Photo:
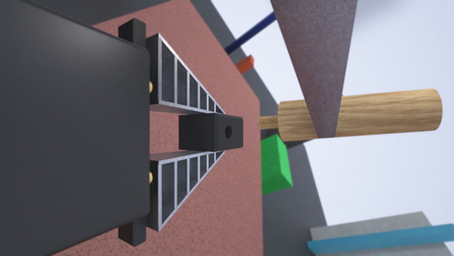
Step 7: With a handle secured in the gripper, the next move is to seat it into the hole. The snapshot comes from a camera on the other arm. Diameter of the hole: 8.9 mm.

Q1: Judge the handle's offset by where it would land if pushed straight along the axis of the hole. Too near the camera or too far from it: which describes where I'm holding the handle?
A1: Too far from it.
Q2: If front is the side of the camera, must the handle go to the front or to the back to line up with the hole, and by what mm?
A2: To the front, 9.5 mm.
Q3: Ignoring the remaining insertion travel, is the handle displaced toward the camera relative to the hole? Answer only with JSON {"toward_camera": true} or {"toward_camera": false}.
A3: {"toward_camera": false}
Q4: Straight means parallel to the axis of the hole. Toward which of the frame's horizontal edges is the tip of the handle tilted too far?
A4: Toward the bottom edge
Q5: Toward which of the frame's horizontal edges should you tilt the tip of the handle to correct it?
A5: Toward the top edge
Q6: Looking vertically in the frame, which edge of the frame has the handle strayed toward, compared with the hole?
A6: The top edge
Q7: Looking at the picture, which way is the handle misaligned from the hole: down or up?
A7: Up
